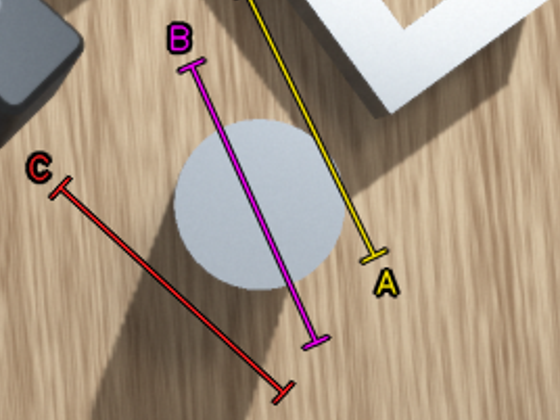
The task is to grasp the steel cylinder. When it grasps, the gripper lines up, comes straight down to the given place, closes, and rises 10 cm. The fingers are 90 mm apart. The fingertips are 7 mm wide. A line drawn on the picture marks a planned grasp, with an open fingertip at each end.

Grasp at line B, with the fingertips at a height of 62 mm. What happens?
It's held firmly, and lifts cleanly.
